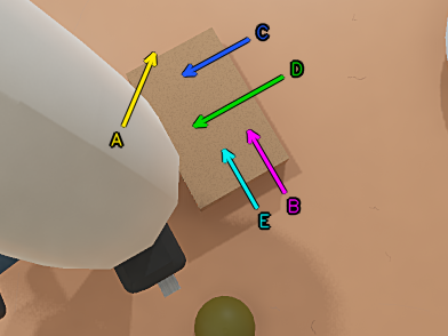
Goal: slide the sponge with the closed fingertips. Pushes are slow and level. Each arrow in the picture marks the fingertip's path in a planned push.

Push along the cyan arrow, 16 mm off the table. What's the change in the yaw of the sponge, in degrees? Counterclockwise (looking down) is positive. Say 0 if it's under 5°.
0
